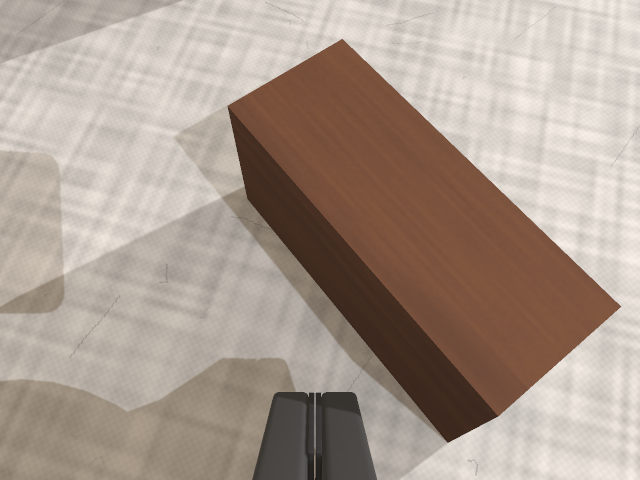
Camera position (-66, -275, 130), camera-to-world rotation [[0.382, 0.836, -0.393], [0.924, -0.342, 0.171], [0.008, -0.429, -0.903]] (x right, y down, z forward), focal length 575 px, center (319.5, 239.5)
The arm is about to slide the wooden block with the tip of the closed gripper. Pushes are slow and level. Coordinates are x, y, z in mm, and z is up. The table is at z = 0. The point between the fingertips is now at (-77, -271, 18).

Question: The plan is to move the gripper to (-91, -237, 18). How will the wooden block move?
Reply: It slides, and turns counterclockwise by about 25° (seen from above).
